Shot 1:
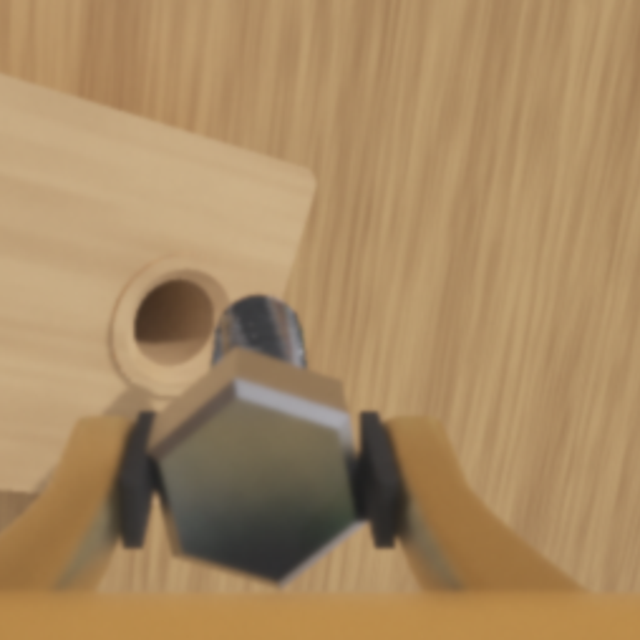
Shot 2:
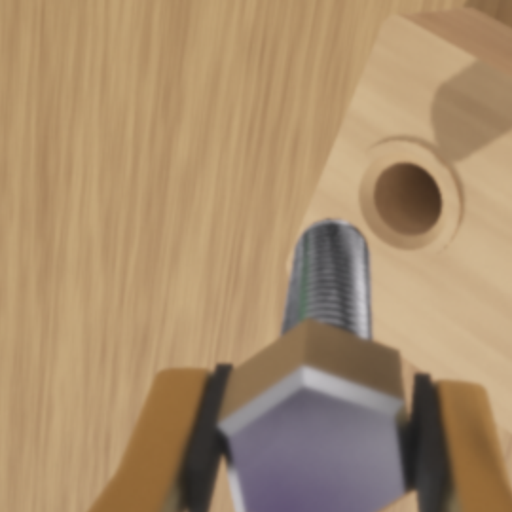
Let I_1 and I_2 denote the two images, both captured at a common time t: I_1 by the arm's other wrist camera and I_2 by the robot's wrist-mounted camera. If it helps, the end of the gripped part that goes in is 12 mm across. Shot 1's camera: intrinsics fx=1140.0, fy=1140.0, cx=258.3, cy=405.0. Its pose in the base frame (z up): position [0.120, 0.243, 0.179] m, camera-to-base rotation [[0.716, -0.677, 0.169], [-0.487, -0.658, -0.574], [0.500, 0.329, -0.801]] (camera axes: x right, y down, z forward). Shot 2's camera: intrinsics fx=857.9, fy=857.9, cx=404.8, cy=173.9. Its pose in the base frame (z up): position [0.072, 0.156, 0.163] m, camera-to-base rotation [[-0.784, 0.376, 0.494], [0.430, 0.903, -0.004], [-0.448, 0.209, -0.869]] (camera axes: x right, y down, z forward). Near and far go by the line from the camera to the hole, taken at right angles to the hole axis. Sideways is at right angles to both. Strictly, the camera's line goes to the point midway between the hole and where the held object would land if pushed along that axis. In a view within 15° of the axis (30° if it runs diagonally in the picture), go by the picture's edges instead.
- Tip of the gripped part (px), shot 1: (258,335)
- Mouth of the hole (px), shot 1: (180,326)
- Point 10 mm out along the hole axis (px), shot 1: (212,346)
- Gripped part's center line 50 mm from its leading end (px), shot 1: (258,484)
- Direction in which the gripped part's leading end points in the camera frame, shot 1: [0.00, -0.33, 0.94]
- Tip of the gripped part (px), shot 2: (332,252)
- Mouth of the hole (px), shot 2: (402,201)
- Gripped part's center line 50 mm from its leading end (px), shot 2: (319,454)
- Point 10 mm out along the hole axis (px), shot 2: (374,216)
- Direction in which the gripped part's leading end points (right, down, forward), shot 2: [-0.05, -0.33, 0.94]
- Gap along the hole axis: 19 mm
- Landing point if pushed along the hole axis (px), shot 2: (389,220)
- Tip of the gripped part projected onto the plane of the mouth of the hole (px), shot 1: (193,298)
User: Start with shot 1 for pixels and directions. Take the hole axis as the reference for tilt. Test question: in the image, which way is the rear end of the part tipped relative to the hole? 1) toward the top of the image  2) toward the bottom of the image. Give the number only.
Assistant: 2
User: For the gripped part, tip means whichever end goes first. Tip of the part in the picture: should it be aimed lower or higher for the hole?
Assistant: lower
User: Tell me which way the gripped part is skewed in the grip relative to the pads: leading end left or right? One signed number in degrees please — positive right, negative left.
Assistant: 0
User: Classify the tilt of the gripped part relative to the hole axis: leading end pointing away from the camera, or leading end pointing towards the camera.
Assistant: Away
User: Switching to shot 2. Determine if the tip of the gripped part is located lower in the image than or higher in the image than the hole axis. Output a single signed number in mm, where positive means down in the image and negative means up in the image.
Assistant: 2
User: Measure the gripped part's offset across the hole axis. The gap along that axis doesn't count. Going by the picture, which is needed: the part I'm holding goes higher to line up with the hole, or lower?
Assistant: higher
